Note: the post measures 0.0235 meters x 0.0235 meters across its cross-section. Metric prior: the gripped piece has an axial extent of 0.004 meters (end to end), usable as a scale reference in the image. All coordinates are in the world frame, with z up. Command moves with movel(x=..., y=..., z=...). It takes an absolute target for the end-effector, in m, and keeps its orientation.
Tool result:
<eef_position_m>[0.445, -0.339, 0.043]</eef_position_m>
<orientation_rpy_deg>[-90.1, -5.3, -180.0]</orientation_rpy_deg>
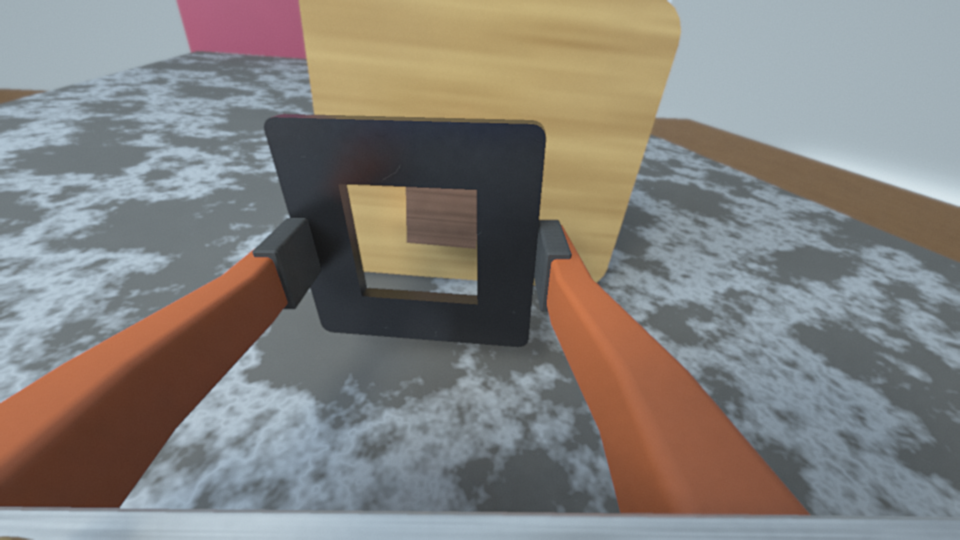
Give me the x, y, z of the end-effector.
[0.445, -0.339, 0.043]

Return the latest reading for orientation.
[-90.1, -5.3, -180.0]
